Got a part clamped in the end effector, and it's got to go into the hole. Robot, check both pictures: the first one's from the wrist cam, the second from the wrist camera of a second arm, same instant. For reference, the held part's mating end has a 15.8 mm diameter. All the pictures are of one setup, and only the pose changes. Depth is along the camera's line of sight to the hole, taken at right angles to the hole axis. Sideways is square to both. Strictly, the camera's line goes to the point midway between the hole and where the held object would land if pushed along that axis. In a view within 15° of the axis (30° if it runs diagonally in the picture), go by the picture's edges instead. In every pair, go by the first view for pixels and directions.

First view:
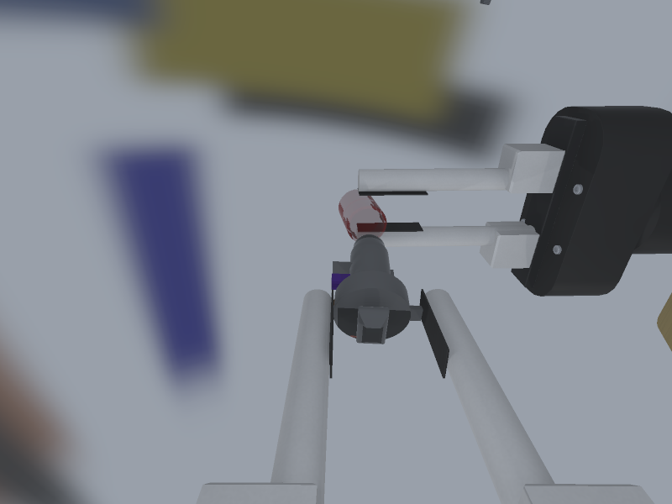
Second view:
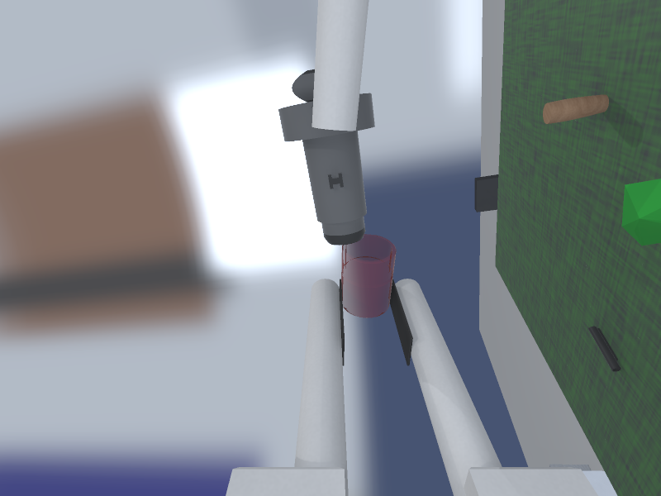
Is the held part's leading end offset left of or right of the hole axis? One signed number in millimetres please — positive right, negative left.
-4.0

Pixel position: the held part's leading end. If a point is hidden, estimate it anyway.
(368, 245)

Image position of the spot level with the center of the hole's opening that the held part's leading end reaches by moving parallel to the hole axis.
(367, 241)

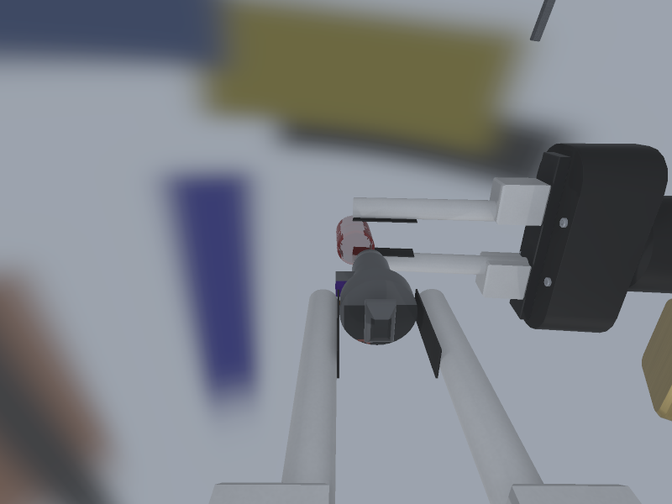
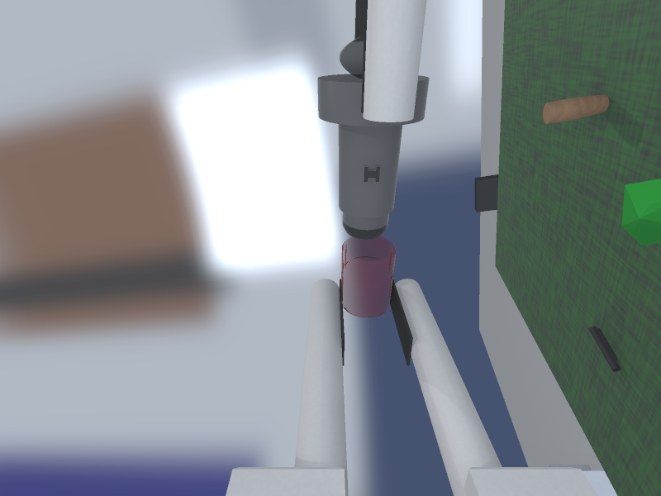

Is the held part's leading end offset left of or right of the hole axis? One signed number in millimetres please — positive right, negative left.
5.4

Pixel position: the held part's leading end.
(369, 261)

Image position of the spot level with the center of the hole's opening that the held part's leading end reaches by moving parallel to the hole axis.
(366, 252)

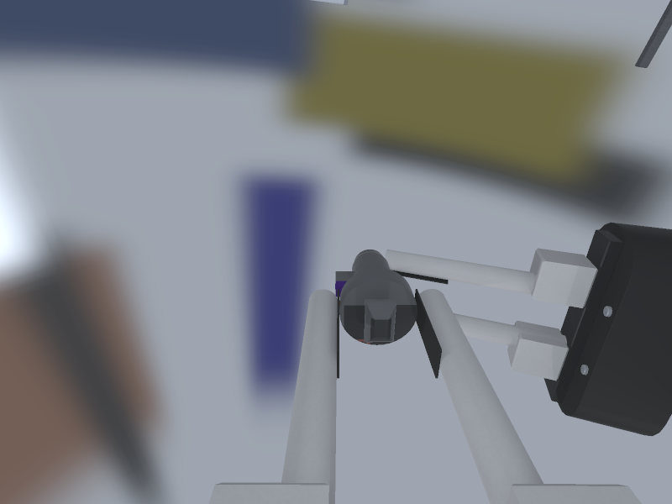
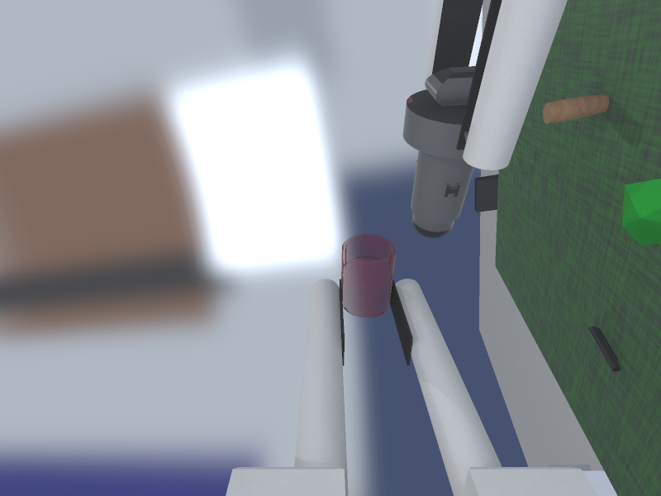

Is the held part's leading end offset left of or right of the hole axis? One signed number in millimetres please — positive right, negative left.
-10.3

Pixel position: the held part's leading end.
(369, 261)

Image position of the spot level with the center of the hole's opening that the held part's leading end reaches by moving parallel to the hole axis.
(369, 258)

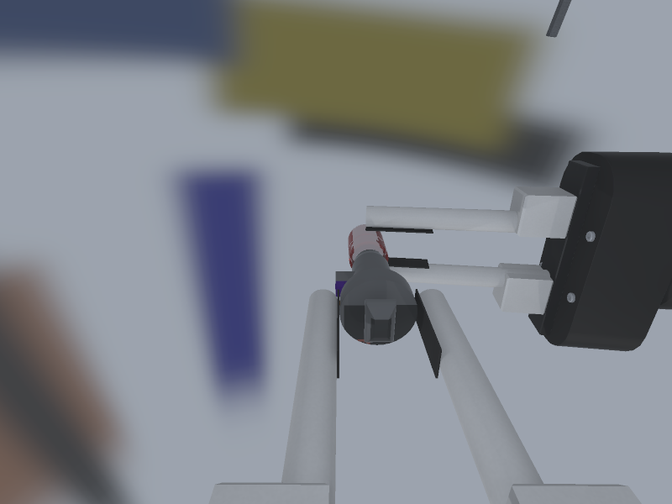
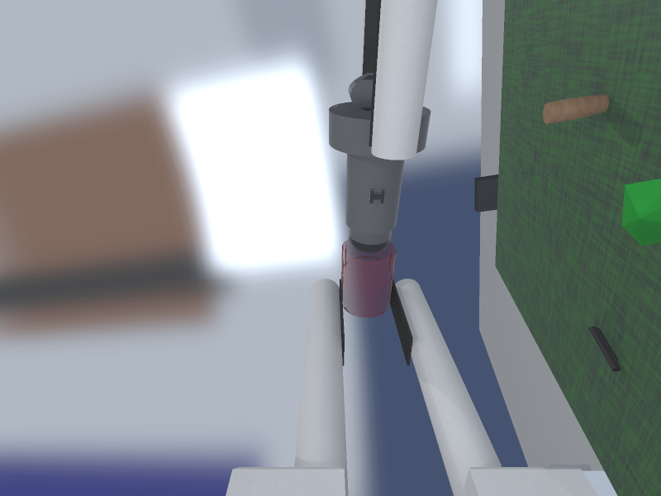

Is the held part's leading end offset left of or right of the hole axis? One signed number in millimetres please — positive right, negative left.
0.0

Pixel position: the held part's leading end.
(369, 261)

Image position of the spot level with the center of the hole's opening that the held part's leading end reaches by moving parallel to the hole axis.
(368, 259)

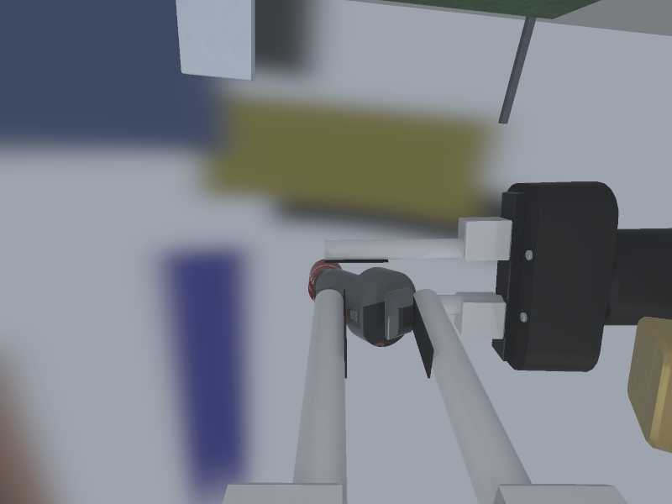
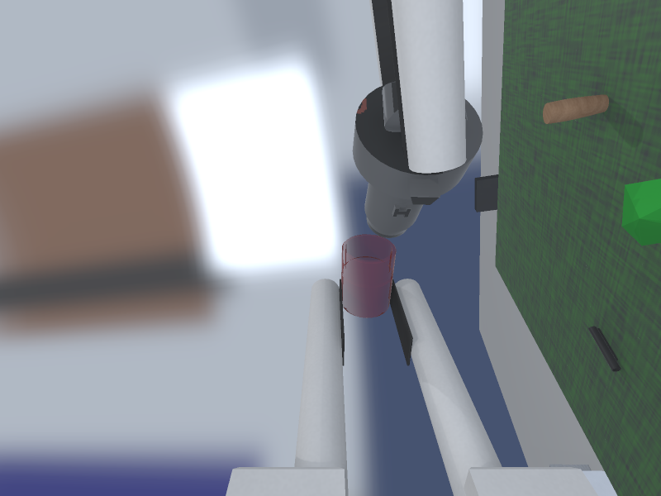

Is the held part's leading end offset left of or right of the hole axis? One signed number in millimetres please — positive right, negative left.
-1.2

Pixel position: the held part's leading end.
(324, 283)

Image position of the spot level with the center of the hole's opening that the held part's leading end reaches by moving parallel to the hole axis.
(324, 277)
